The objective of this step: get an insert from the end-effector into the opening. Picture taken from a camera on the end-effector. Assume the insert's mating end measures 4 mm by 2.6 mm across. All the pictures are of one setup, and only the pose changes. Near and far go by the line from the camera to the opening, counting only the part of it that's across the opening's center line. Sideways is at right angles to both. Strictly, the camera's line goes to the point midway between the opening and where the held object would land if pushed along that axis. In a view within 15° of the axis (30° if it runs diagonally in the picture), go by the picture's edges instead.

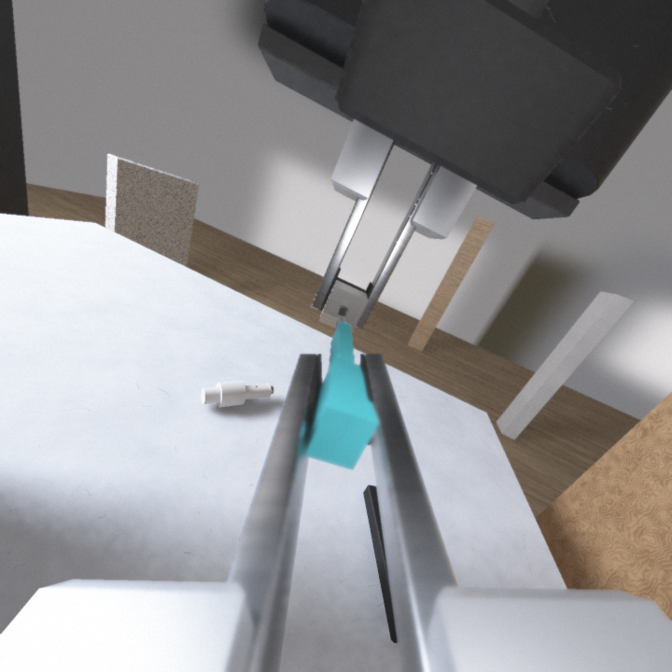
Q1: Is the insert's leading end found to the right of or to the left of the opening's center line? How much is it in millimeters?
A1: left, 1 mm
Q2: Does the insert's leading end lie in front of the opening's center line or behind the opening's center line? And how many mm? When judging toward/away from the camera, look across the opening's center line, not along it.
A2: behind, 1 mm
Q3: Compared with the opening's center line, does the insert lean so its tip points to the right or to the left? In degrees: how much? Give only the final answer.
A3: left, 1.6 degrees
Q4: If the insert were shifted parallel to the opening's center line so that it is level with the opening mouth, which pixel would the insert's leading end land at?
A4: (341, 314)

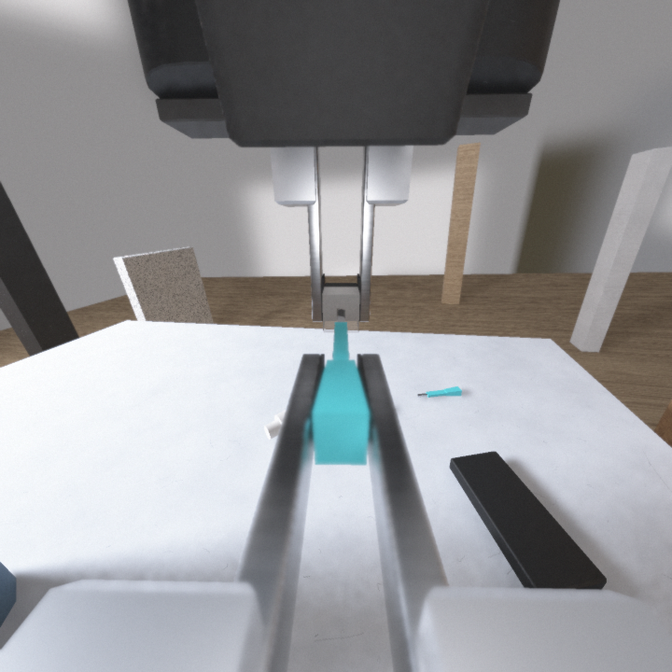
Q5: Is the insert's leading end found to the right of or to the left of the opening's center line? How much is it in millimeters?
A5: 0 mm
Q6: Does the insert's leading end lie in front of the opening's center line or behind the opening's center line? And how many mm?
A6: 0 mm
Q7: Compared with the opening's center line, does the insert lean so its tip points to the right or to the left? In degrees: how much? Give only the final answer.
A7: 0.0 degrees
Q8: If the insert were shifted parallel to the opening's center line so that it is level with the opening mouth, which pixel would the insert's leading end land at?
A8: (340, 314)

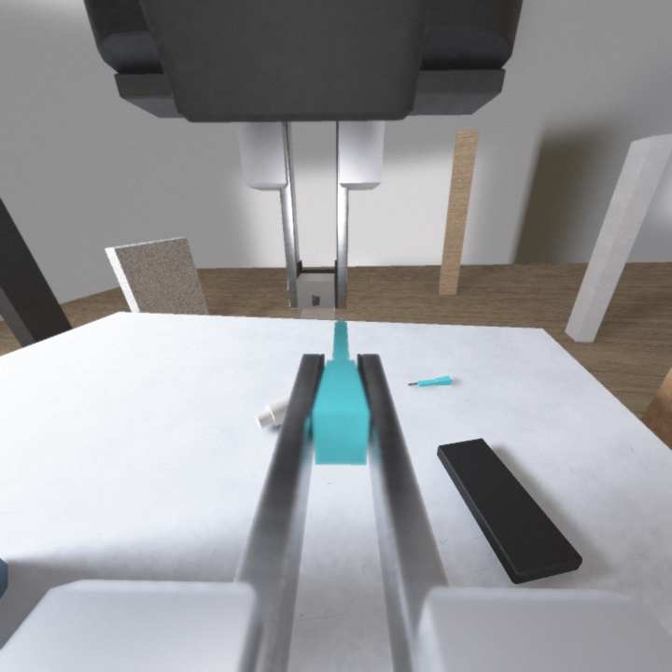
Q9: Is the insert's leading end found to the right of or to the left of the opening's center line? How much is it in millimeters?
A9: right, 10 mm
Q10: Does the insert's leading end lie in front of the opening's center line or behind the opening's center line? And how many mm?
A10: behind, 4 mm
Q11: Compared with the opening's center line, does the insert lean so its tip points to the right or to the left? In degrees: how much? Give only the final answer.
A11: right, 0.8 degrees
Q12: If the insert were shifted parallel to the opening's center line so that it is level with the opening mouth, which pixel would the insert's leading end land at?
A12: (340, 312)

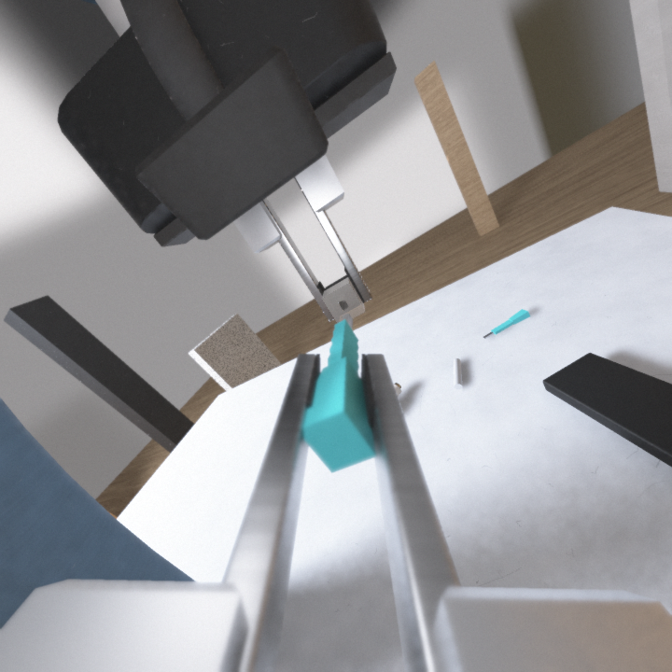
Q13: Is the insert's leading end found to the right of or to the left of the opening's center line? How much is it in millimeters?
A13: right, 2 mm
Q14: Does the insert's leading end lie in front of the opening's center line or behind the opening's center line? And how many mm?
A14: in front, 3 mm
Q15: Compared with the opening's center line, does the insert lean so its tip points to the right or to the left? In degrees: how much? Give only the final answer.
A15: right, 2.0 degrees
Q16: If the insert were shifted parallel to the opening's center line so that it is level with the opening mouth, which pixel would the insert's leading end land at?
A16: (347, 298)

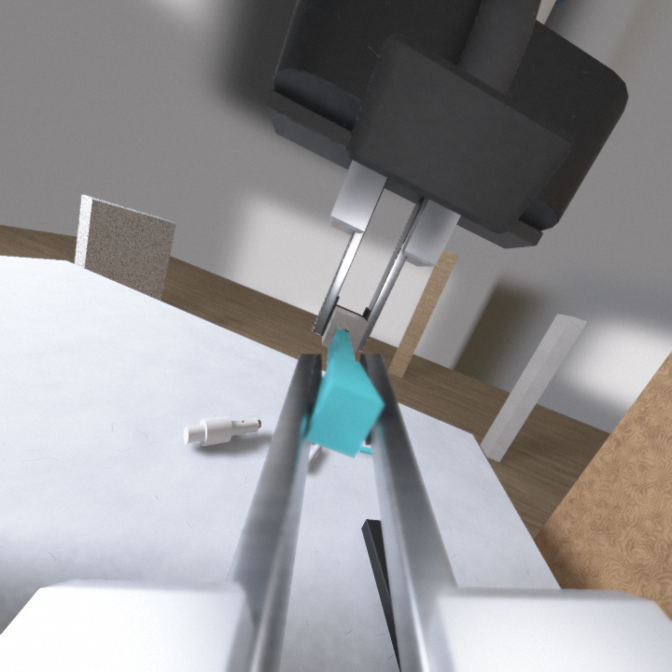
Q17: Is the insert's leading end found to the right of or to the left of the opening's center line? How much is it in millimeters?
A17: left, 4 mm
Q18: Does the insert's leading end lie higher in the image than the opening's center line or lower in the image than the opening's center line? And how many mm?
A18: higher, 3 mm
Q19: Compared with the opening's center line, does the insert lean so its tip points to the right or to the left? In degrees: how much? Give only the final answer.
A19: right, 1.9 degrees
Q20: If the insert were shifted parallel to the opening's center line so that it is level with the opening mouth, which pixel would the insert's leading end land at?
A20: (336, 326)

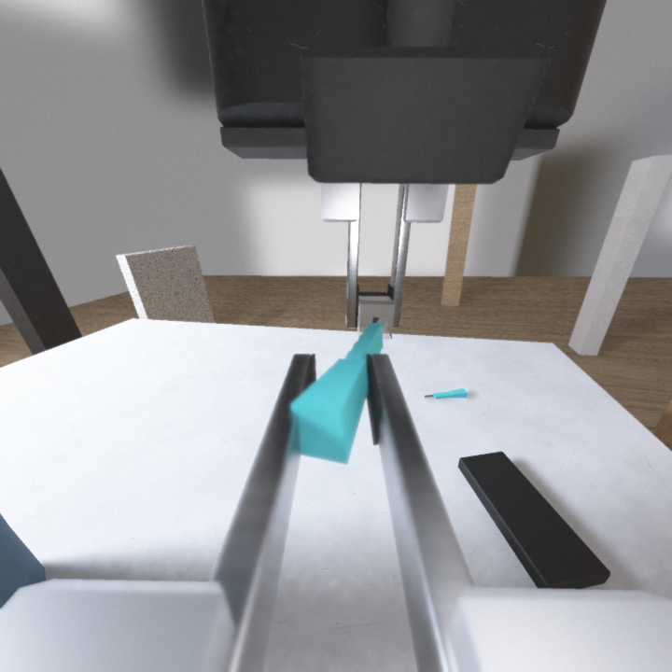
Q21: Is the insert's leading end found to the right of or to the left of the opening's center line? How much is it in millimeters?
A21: right, 3 mm
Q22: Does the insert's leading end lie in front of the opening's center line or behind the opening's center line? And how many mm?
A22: in front, 6 mm
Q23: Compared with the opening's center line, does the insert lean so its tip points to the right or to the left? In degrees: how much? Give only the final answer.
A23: right, 17.4 degrees
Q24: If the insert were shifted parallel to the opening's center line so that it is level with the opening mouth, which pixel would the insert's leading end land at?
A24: (377, 308)

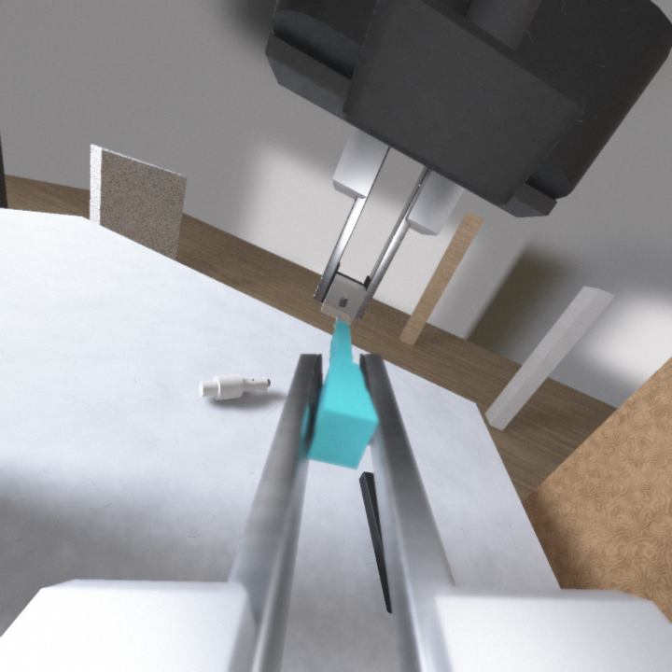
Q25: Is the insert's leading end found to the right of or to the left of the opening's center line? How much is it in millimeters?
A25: left, 2 mm
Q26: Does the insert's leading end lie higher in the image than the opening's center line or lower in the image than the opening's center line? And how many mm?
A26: lower, 2 mm
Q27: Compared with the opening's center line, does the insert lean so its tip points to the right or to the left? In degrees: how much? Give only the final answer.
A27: left, 0.3 degrees
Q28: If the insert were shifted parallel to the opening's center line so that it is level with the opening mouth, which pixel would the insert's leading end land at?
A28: (339, 307)

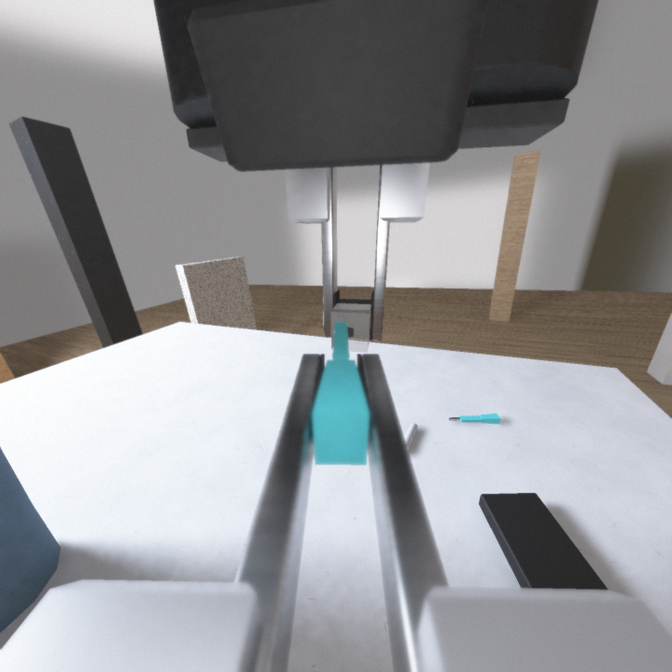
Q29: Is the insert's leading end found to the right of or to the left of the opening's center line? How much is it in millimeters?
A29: left, 5 mm
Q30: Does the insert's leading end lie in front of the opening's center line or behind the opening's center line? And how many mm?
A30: in front, 4 mm
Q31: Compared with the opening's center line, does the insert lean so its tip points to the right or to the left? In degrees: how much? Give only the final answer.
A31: left, 9.2 degrees
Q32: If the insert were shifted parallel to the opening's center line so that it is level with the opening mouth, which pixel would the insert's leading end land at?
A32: (342, 318)
